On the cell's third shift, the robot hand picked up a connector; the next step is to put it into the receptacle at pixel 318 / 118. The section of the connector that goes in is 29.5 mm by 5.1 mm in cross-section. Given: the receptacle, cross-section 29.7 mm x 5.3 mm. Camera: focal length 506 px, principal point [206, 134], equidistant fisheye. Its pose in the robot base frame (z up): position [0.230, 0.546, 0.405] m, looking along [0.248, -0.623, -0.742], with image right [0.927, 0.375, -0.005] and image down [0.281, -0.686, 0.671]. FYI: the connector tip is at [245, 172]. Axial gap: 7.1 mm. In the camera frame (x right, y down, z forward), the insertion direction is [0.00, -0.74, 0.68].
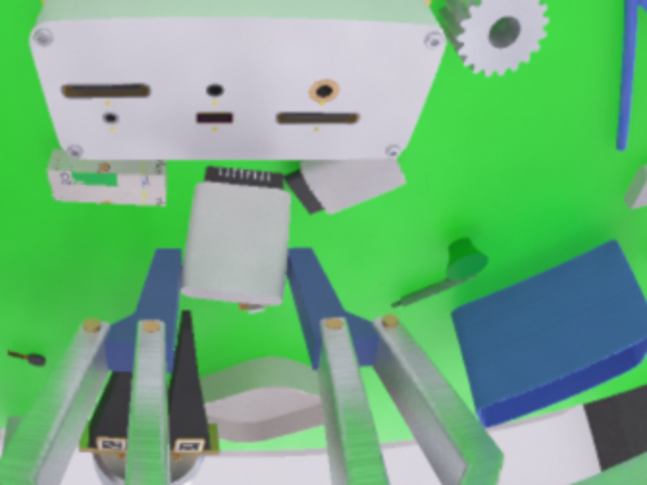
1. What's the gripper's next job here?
Tilt the connector's back end 8° right and 5° closer to the camera, pivoting on its tip. Move the connector 0.0289 m right and 0.0165 m closer to the camera. Then guide it straight in.
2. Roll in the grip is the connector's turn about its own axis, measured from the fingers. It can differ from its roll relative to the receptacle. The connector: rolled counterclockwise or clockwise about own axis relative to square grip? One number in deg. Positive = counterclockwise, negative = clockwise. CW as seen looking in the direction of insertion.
0
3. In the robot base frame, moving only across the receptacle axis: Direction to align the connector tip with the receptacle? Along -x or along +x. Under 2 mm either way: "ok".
+x
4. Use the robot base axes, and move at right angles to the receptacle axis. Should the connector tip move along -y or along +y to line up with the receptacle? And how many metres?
0.0295 m +y
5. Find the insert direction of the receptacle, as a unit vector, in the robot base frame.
[-0.04, 0.09, -1.00]
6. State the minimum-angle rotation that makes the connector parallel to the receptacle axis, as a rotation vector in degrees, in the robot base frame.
[-9, 4, 1]
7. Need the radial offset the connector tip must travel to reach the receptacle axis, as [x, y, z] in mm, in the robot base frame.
[15.3, 29.5, 2.0]
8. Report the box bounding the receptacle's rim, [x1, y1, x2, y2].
[277, 112, 358, 123]
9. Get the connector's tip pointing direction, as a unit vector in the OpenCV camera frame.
[0.13, -0.80, 0.58]
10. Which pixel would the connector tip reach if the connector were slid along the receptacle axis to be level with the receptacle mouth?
[244, 157]
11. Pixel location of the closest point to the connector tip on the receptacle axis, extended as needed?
[321, 132]
